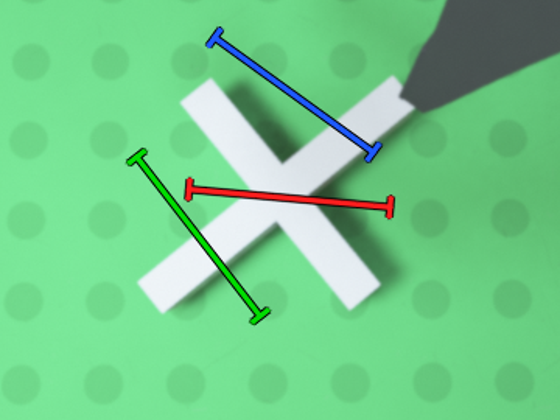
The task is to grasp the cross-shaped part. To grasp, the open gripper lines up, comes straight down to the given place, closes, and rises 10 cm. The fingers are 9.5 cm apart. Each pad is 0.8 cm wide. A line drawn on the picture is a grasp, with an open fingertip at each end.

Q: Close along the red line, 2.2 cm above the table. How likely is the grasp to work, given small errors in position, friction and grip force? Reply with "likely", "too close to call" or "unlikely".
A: likely
